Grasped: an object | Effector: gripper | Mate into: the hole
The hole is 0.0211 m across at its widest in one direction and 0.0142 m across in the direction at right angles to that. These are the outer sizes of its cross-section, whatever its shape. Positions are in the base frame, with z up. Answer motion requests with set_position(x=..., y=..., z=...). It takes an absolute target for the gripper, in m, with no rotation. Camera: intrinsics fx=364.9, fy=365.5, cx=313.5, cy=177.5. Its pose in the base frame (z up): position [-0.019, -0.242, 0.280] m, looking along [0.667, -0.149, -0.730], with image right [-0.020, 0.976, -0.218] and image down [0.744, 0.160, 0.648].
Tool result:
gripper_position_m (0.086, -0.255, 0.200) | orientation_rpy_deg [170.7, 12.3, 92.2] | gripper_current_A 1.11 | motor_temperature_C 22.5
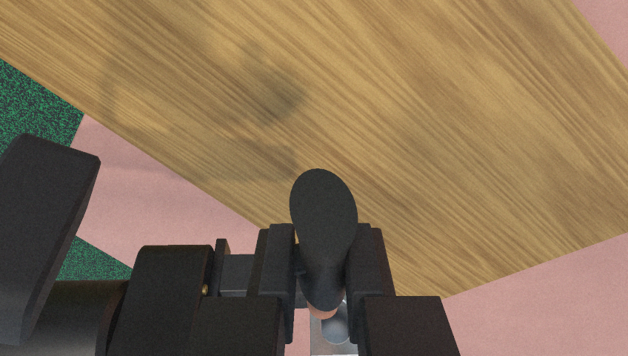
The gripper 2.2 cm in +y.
set_position(x=0.086, y=-0.233, z=0.200)
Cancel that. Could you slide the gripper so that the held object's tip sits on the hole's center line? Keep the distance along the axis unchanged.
set_position(x=0.086, y=-0.248, z=0.199)
